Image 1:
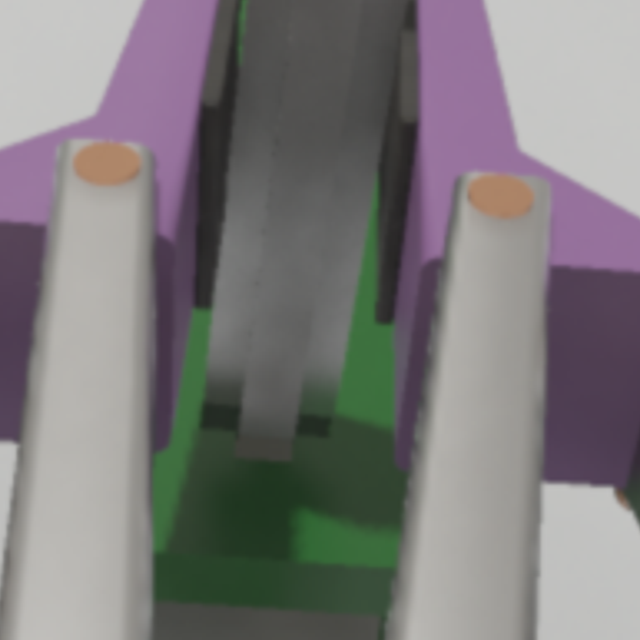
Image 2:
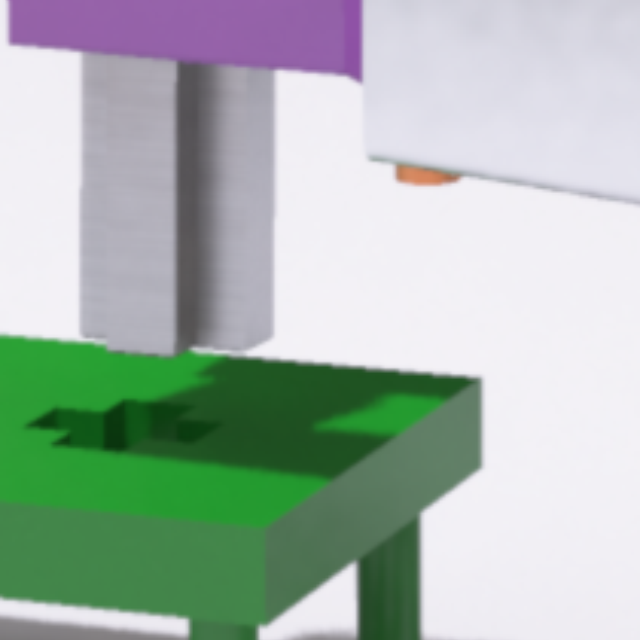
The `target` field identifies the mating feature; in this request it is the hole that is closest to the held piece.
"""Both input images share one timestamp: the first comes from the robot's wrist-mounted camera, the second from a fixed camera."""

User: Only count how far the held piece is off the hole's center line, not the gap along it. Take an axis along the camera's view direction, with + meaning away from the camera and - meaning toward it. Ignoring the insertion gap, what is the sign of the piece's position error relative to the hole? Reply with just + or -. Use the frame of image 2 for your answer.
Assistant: -
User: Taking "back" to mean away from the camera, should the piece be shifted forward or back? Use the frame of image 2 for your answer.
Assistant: back
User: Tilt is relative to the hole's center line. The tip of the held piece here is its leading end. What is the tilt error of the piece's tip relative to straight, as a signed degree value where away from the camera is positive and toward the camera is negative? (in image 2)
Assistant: -3°
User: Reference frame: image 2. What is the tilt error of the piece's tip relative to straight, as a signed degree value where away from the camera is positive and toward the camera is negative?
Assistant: -3°
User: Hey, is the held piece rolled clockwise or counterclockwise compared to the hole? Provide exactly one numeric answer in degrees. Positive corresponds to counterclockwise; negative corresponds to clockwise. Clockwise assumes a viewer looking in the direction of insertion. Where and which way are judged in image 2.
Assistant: 0
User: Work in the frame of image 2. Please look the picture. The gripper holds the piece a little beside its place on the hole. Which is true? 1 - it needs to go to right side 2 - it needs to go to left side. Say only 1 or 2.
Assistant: 2
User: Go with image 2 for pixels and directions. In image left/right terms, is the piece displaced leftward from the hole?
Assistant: No
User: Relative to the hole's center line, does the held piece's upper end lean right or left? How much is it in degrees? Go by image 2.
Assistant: Right, 1°
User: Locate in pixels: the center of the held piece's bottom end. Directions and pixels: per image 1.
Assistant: (270, 393)
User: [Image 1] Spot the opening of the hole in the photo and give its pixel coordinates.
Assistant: (266, 413)
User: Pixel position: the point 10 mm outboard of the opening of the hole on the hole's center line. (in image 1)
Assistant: (271, 341)
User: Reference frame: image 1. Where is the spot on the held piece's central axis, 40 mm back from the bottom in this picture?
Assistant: (318, 50)
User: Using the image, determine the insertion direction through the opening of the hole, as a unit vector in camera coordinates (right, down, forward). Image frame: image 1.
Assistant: [-0.09, 0.80, 0.60]
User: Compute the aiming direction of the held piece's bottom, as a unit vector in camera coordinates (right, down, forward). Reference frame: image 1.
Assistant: [-0.14, 0.79, 0.60]
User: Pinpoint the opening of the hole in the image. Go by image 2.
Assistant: (123, 425)
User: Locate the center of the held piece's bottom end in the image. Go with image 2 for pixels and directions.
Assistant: (176, 338)
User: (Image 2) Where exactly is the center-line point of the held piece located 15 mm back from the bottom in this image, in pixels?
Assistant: (178, 134)
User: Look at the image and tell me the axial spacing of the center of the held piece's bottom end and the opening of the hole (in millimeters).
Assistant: 6.8 mm
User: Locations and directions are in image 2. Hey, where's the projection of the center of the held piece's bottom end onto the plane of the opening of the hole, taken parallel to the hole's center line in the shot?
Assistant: (178, 429)
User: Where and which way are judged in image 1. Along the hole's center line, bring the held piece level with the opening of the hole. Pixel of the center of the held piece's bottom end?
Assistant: (266, 441)
